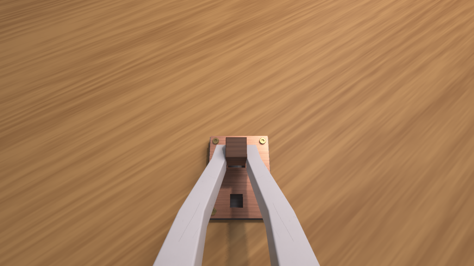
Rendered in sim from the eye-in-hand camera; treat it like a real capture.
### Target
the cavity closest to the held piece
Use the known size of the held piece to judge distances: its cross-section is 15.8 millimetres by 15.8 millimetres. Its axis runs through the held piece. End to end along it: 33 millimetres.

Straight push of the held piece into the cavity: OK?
Yes. It's lined up and straight, so guide it straight in.
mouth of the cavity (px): (236, 158)
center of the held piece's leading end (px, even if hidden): (236, 157)
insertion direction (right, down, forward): [0.00, 0.34, 0.94]
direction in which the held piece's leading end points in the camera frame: [0.00, 0.34, 0.94]
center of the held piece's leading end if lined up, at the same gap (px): (236, 156)
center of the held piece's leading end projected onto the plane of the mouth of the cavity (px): (236, 159)
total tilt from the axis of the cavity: 0 degrees
